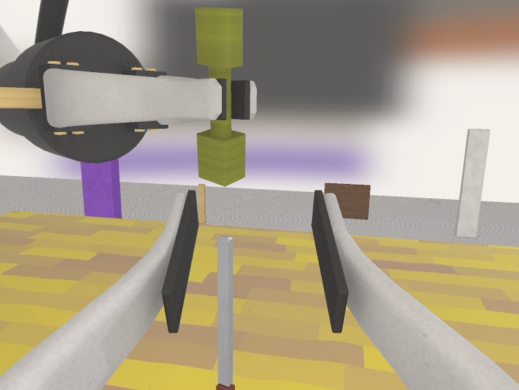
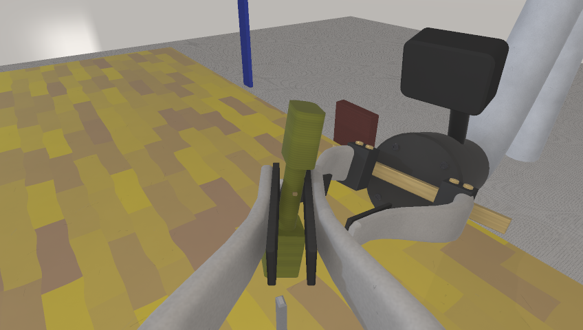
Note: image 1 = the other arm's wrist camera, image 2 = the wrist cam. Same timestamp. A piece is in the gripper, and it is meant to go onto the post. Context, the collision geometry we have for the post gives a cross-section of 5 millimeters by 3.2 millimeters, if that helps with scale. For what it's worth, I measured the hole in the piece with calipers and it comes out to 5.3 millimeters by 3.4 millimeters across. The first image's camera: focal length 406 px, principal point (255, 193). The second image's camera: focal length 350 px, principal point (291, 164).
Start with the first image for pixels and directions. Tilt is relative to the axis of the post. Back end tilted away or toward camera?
toward

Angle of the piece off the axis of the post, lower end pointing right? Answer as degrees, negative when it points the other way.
1

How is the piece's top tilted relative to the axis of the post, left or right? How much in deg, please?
1 degree left

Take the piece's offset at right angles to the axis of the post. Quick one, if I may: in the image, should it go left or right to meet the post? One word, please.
right

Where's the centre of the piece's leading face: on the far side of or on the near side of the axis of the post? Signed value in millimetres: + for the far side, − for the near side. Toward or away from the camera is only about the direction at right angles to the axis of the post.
2.0

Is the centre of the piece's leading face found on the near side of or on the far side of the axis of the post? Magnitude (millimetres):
2.0 mm to the far side

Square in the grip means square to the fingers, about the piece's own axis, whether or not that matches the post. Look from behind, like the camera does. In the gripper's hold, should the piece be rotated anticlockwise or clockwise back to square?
It should be rotated clockwise by 11 degrees.

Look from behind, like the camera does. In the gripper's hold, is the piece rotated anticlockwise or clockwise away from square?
It's rotated anticlockwise by 11 degrees.

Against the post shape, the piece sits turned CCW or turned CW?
CW

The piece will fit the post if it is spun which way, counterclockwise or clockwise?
counterclockwise
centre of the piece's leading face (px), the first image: (222, 177)
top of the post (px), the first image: (225, 236)
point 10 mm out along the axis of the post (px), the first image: (224, 210)
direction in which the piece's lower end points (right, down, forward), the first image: [-0.02, 0.90, 0.44]
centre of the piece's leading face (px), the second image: (278, 264)
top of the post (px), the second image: (281, 300)
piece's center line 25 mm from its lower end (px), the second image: (289, 201)
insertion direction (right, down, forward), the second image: [0.00, 0.84, 0.53]
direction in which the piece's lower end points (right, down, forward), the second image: [-0.16, 0.92, 0.37]
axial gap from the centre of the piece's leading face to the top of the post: 22.1 mm
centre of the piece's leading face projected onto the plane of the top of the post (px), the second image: (279, 305)
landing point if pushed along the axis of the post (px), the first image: (222, 234)

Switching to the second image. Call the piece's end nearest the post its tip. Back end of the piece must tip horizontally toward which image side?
Left

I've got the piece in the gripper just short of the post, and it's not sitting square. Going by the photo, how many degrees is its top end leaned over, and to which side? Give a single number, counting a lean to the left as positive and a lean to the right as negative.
-10°
